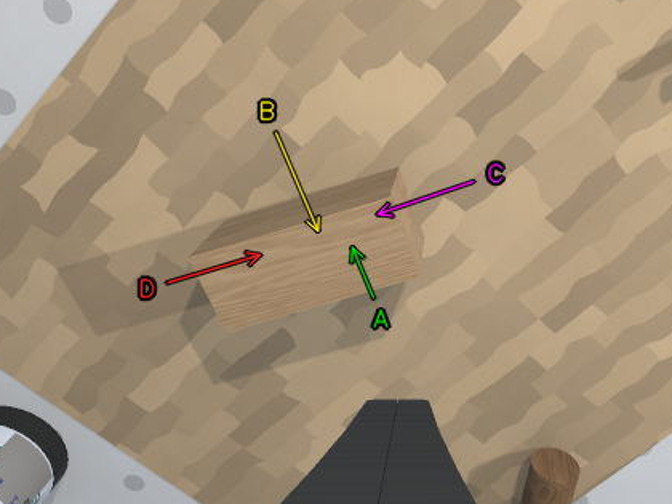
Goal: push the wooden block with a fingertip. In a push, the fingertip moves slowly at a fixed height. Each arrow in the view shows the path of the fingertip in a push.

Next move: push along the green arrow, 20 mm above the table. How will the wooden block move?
It slides, and turns counterclockwise by about 15° (seen from above).
